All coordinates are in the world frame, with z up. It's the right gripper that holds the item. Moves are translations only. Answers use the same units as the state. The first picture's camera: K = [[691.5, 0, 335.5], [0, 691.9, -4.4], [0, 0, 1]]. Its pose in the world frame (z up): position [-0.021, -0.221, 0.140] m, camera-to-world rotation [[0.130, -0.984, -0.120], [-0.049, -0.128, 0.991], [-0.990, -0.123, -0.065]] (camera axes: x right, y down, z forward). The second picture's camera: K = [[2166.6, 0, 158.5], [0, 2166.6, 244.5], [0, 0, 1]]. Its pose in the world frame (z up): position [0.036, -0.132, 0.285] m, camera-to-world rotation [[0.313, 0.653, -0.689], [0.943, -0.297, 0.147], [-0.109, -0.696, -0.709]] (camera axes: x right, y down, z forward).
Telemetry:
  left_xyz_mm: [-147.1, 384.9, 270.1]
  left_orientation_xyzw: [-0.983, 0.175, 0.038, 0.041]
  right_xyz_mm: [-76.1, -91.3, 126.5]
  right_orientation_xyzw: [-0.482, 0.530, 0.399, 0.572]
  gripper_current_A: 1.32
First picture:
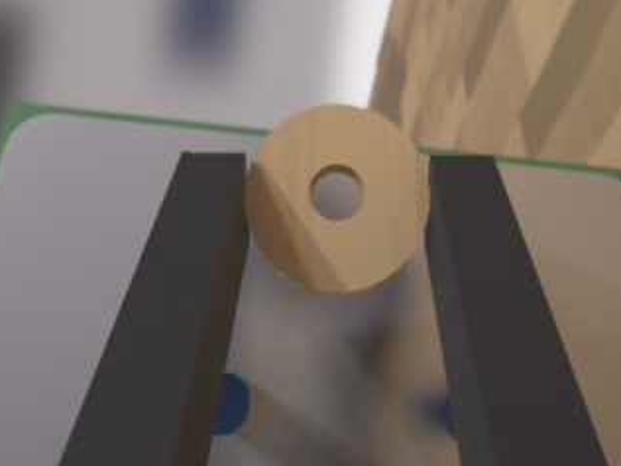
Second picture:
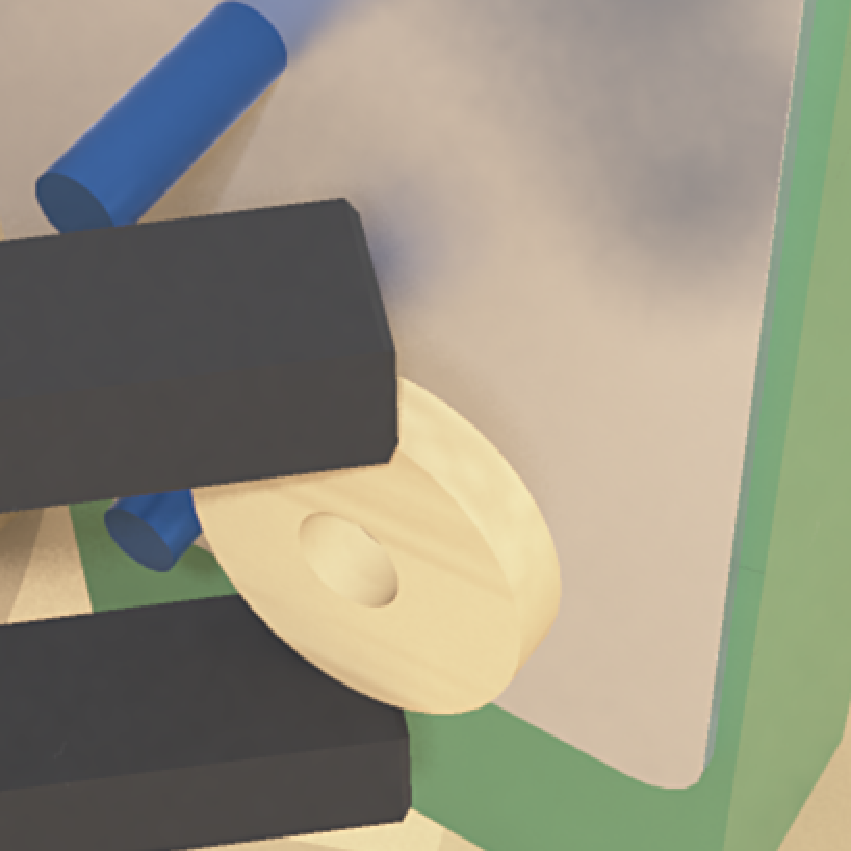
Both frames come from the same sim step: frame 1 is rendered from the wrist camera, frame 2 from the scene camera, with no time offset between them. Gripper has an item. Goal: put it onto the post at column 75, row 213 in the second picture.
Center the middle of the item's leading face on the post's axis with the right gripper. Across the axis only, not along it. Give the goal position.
[-106.0, -112.2, 143.7]

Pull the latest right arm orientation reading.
[-0.482, 0.530, 0.399, 0.572]
